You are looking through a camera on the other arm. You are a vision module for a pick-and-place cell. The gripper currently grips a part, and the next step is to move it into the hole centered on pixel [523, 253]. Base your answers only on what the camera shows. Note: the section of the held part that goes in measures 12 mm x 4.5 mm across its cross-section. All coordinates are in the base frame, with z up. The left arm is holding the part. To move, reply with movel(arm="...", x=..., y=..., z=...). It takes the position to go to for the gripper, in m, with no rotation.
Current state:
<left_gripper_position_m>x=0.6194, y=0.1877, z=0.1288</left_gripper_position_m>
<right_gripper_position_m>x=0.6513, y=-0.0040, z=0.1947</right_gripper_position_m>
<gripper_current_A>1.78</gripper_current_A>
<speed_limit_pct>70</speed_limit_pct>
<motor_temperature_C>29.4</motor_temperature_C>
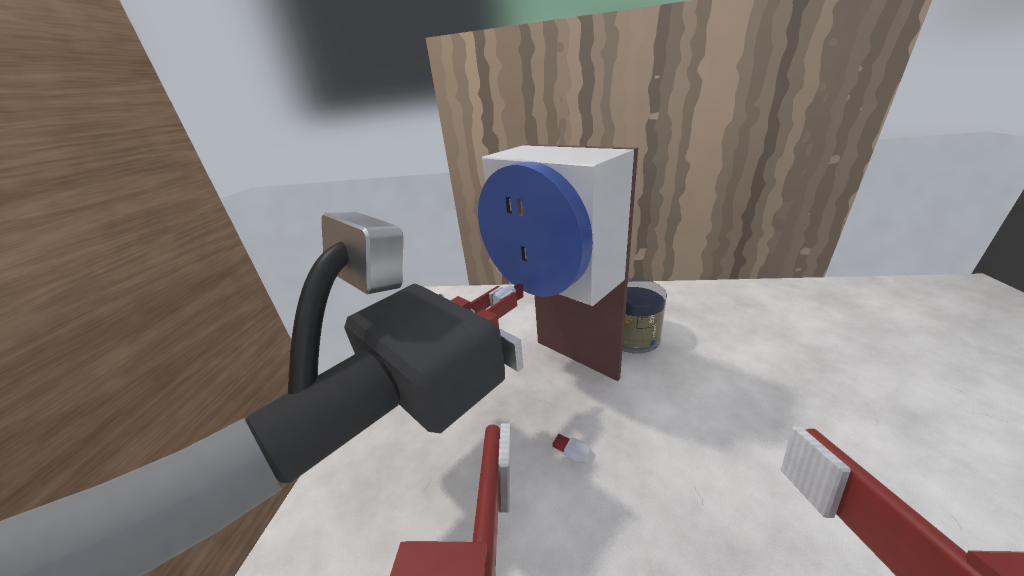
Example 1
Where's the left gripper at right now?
x=0.6194, y=0.1877, z=0.1288

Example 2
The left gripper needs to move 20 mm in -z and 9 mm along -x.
movel(arm="left", x=0.6104, y=0.1877, z=0.1088)
